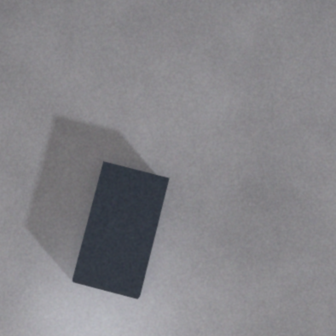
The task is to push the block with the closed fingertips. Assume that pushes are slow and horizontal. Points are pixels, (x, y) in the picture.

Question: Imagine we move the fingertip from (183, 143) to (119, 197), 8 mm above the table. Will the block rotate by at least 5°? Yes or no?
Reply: Yes
